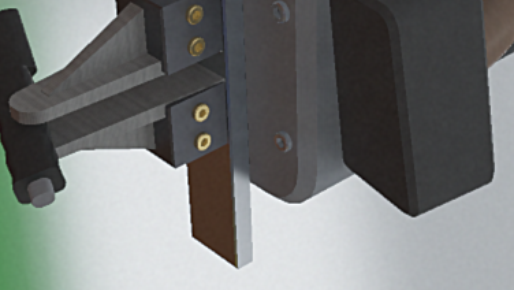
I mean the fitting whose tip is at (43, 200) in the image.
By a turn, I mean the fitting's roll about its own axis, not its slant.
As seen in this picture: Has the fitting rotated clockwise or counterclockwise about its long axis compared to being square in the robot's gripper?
counterclockwise

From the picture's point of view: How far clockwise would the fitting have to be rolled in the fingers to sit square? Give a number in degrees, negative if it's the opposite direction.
14

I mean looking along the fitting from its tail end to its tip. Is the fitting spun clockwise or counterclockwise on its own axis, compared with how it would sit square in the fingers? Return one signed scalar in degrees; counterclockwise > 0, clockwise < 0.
-14

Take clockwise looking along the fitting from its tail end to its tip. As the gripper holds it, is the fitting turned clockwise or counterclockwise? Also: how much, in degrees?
14° clockwise
